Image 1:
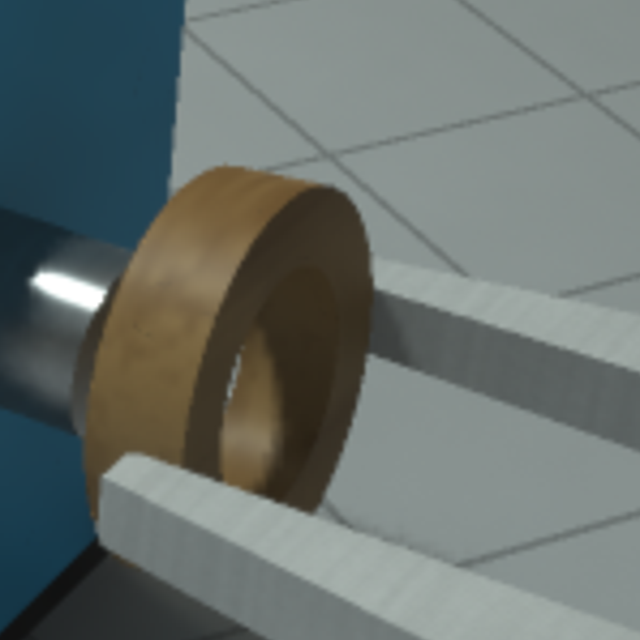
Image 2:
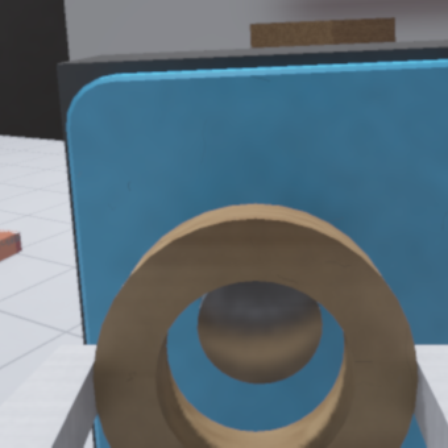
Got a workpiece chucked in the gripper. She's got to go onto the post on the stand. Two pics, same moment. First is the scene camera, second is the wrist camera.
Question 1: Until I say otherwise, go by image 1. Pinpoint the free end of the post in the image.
[119, 349]

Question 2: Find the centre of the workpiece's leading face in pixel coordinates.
[185, 368]

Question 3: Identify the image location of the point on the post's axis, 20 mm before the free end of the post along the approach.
[296, 412]

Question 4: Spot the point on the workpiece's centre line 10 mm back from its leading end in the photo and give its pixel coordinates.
[276, 391]

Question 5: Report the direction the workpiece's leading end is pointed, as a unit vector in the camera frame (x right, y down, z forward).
[-0.83, -0.26, 0.48]

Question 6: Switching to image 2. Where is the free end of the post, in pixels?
[259, 326]

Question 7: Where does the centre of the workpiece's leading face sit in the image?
[255, 346]

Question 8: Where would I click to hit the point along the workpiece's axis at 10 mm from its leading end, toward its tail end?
[255, 377]

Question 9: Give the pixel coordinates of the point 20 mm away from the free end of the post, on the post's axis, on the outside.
[260, 401]

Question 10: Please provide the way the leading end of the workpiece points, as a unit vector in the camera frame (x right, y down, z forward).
[0.00, -0.06, 1.00]

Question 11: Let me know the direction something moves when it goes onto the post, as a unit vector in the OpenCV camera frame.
[0.00, -0.17, 0.99]

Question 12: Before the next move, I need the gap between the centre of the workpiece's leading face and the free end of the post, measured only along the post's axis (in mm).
8

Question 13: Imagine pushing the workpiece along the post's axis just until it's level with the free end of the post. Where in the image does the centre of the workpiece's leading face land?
[255, 320]

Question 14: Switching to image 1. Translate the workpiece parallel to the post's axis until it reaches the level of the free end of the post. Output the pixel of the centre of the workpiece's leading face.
[117, 344]

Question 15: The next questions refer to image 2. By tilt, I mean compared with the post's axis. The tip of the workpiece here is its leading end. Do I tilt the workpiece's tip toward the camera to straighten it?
Yes.

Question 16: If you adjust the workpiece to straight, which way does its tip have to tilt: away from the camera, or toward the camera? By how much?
Toward the camera, 6 degrees

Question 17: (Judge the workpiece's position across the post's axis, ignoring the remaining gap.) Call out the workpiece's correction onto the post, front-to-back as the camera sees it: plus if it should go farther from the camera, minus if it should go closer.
+1 mm
